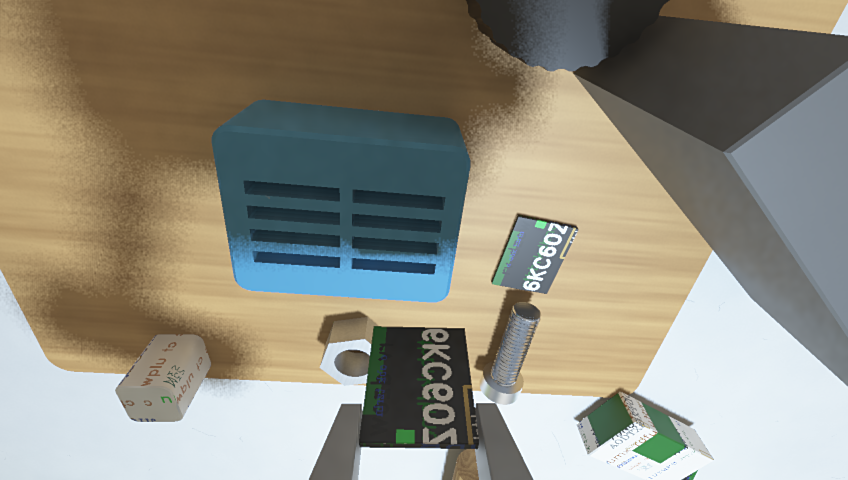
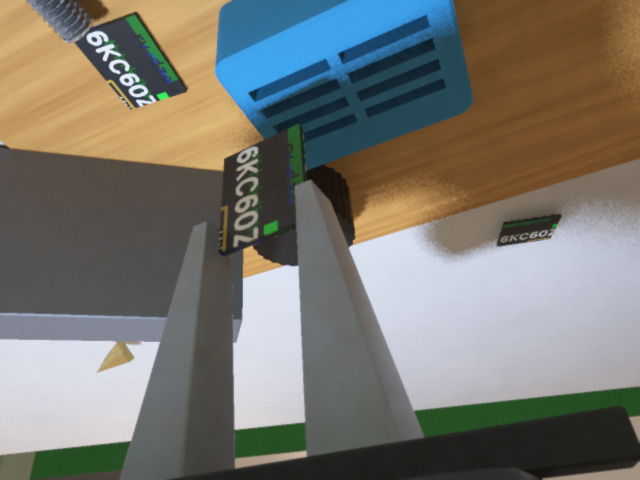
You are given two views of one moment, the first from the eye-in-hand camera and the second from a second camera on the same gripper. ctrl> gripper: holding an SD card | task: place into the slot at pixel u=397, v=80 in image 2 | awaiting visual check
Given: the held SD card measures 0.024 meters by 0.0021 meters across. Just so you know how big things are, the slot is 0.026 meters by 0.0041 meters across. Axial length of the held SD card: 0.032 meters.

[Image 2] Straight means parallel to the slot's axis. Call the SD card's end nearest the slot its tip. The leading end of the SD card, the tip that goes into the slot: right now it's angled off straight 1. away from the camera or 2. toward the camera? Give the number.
1

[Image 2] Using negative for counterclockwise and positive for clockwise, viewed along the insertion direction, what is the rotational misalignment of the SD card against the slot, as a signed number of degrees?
-4°

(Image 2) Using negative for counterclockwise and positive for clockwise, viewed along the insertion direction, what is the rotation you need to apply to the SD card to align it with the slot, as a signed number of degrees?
+4°

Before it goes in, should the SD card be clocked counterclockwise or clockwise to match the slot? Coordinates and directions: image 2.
clockwise

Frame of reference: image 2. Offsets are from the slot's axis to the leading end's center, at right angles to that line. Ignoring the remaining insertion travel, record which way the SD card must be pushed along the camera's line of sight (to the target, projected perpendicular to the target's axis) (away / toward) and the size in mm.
Away, 6.7 mm

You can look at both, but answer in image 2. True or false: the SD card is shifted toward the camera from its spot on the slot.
True

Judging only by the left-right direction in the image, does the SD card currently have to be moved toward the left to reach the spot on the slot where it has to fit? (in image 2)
No
